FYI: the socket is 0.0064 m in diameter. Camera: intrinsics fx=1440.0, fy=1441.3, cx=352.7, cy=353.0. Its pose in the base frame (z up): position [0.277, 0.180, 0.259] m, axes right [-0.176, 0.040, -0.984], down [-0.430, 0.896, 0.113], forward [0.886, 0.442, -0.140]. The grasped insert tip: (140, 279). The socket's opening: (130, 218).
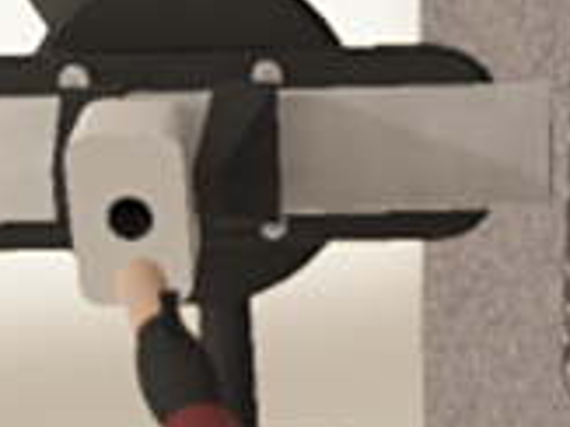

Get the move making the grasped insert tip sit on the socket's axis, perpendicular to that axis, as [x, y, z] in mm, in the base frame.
[0.4, -2.7, 2.6]
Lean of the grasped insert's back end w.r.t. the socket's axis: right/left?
right
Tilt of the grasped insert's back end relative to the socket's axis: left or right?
right
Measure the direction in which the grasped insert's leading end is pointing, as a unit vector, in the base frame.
[0.99, -0.03, 0.10]
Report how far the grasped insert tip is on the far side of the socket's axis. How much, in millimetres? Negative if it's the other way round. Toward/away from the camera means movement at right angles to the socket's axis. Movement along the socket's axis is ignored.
1.7
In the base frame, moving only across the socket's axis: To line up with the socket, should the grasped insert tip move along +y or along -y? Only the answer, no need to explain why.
-y
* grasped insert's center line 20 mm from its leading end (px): (166, 350)
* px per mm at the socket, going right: 7.6
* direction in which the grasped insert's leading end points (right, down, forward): [-0.28, -0.44, 0.85]
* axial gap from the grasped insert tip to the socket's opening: 14.5 mm
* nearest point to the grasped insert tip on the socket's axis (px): (117, 260)
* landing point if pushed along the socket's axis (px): (151, 236)
